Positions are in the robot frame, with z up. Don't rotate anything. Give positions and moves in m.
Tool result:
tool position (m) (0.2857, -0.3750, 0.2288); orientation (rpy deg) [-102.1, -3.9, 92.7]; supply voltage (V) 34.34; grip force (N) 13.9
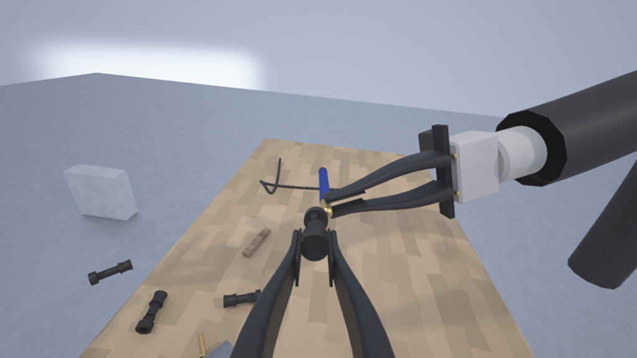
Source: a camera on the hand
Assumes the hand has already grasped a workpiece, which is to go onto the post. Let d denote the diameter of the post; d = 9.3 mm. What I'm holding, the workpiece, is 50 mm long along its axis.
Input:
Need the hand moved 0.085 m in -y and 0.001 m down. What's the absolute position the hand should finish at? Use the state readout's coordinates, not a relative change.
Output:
(0.2857, -0.4600, 0.2278)
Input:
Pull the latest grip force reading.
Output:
13.9 N
